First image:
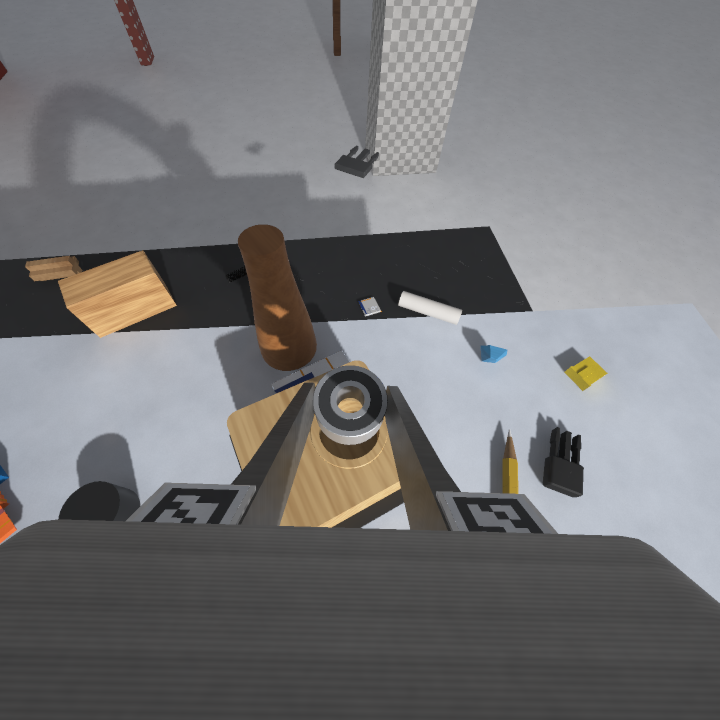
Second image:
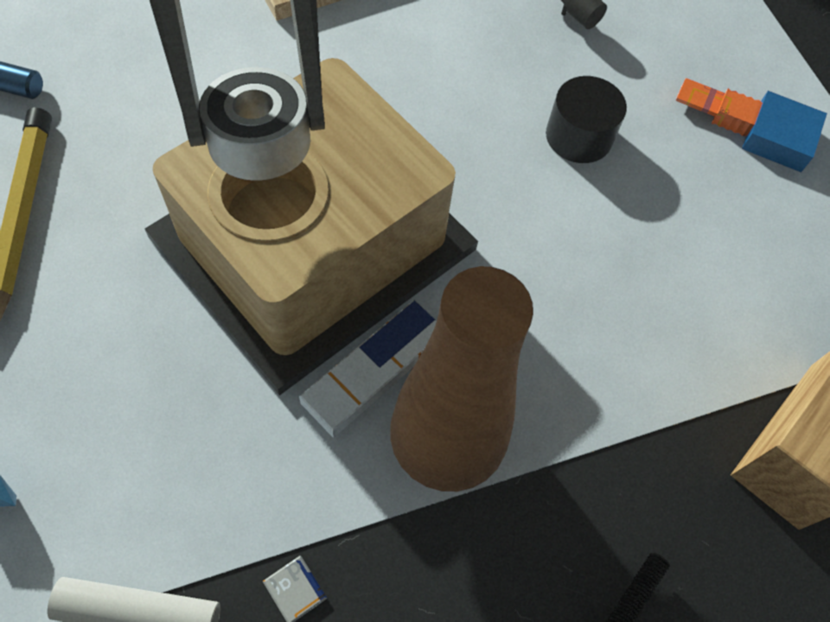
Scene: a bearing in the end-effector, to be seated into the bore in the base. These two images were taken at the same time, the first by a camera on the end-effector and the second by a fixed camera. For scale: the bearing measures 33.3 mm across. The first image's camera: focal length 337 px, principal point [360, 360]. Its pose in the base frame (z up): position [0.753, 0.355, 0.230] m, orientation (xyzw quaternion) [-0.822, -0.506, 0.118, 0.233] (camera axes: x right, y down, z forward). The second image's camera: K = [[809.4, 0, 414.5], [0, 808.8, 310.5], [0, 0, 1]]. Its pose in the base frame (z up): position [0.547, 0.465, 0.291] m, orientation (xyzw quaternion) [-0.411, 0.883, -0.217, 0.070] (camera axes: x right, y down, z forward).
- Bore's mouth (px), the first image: [349, 428]
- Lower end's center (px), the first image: [350, 410]
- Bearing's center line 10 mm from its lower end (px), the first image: [350, 403]
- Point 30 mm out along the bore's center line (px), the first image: [350, 408]
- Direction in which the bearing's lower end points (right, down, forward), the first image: [-0.04, 0.43, 0.90]
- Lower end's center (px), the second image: [259, 141]
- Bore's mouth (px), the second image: [268, 189]
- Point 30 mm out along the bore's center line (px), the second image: [258, 135]
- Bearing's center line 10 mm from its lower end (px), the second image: [255, 119]
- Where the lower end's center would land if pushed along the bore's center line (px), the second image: [268, 189]
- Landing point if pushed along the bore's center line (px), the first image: [349, 428]
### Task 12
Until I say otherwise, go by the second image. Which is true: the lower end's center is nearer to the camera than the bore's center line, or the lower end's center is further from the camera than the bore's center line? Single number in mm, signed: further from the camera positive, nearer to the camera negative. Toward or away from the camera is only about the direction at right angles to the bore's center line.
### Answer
0.0
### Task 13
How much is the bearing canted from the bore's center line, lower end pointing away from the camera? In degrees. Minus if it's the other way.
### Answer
-5
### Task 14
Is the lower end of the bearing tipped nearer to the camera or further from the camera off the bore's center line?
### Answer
Nearer
